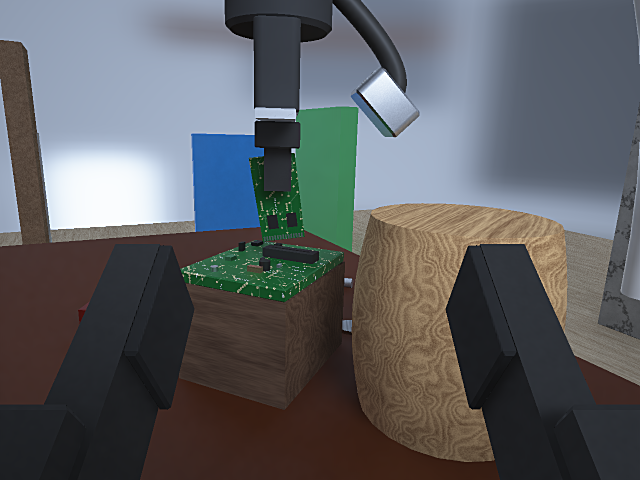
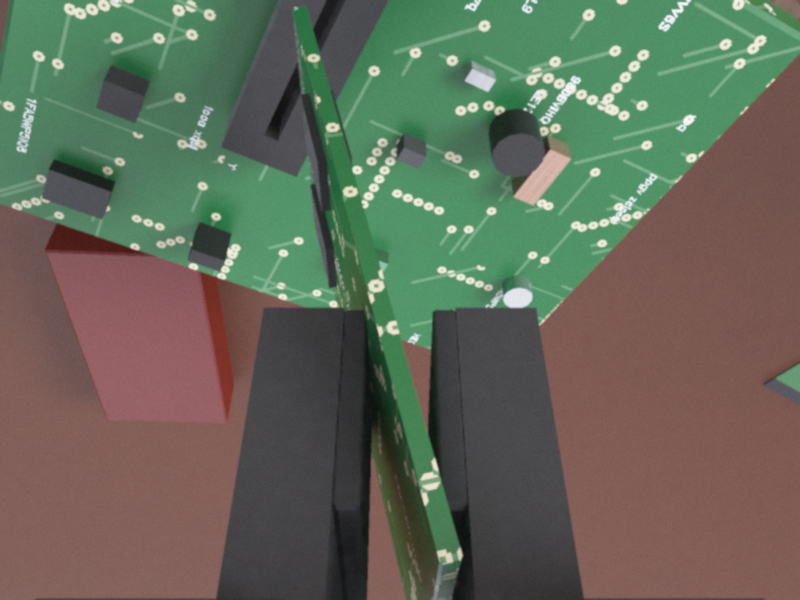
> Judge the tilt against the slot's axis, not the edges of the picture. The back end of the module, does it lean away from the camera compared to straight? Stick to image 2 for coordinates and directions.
Yes

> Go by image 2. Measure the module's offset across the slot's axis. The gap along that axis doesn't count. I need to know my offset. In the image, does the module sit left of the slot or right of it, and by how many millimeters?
Right of it, 0.7 mm

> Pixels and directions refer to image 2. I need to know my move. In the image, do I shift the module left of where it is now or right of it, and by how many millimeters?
Left of it, 0.7 mm

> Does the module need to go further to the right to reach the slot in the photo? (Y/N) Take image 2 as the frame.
N

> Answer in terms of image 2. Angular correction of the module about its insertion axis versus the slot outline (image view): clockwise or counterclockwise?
clockwise

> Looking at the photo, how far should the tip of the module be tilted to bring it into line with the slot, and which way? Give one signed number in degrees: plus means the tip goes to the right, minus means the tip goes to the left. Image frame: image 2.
15°

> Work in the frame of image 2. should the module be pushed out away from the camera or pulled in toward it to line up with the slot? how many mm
pulled in toward the camera, 5.1 mm

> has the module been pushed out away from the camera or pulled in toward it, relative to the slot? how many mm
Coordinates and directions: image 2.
pushed out away from the camera, 5.1 mm

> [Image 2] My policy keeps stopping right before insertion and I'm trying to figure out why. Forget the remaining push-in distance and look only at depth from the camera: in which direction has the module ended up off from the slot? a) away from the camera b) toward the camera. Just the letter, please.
a
